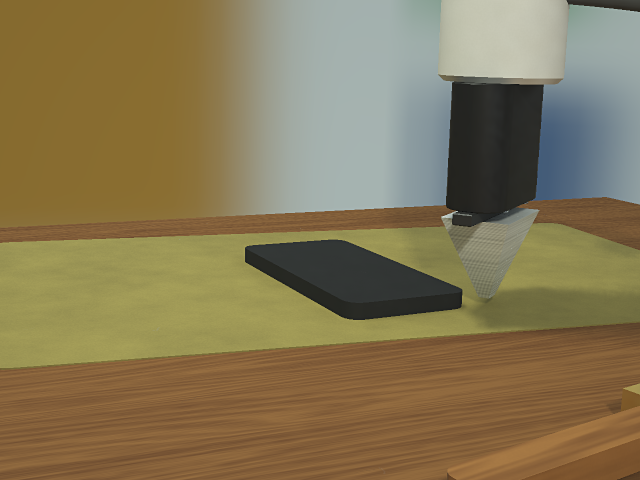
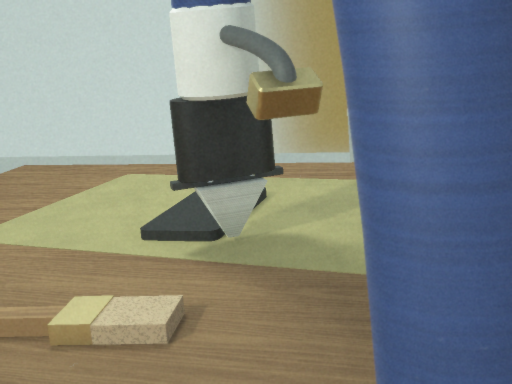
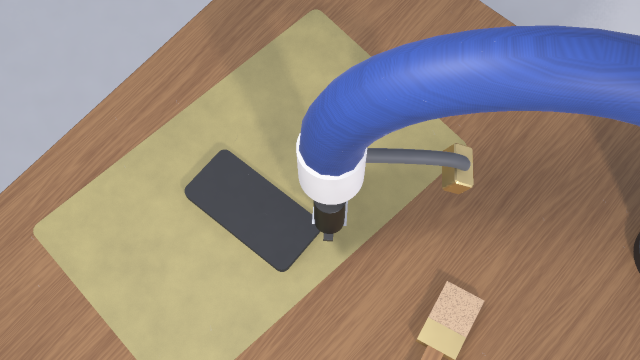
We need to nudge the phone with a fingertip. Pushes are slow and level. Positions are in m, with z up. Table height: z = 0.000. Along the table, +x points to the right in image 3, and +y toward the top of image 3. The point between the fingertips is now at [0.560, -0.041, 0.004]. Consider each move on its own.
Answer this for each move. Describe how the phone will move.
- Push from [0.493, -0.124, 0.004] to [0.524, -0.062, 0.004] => It slides, and turns counterclockwise by about 25° (seen from above).
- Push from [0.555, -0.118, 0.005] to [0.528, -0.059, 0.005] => It slides, and turns counterclockwise by about 10° (seen from above).
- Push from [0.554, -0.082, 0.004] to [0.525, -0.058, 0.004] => It slides along with almost no turn.
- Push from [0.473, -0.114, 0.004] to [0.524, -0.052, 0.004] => It slides, and turns counterclockwise by about 35° (seen from above).
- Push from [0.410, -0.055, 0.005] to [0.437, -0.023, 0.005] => It slides, and turns clockwise by about 15° (seen from above).
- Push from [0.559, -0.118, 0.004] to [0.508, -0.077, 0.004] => It slides along with almost no turn.
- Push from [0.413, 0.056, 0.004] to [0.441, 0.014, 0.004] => It slides along with almost no turn.
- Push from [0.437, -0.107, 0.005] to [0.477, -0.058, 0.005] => It slides, and turns counterclockwise by about 15° (seen from above).
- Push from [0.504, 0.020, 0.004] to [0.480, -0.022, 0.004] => It slides along with almost no turn.
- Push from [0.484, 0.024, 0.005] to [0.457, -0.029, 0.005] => It slides, and turns counterclockwise by about 25° (seen from above).
